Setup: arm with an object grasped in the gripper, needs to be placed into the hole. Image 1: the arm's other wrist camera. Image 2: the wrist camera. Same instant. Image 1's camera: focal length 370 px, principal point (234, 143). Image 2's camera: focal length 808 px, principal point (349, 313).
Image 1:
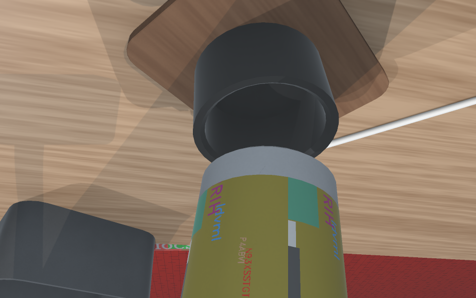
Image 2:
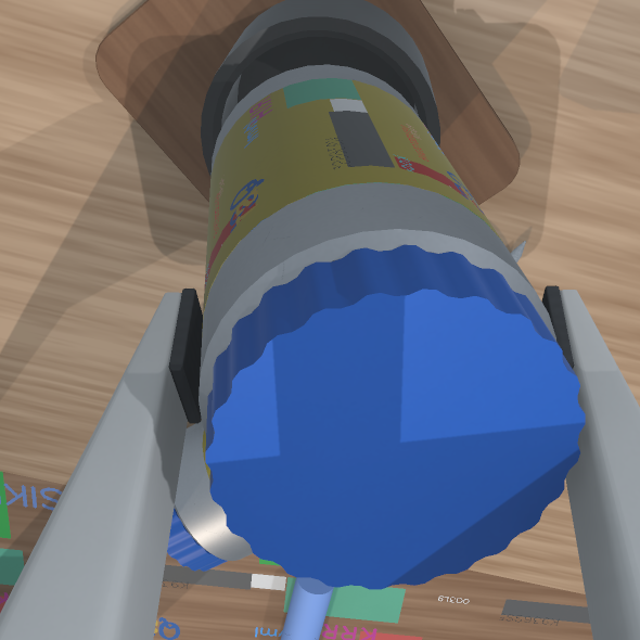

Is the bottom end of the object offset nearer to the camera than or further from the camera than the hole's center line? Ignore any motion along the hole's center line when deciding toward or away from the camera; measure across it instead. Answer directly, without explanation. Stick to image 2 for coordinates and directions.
nearer

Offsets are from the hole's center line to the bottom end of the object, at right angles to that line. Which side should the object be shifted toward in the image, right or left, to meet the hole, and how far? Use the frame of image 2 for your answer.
Left, 1.7 mm

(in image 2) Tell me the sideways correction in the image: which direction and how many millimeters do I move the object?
Left, 1.7 mm

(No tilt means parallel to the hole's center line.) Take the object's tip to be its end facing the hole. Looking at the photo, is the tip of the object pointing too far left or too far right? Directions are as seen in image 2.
It's pointing too far left.

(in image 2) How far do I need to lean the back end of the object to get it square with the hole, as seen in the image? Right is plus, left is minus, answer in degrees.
-8°
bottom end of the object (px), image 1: (268, 184)
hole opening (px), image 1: (265, 132)
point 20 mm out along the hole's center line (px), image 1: (270, 168)
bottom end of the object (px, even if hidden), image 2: (322, 174)
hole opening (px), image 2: (320, 141)
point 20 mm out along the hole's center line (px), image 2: (316, 167)
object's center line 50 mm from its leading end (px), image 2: (348, 268)
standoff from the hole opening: 27.2 mm
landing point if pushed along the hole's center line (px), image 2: (327, 138)
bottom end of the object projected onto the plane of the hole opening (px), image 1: (261, 134)
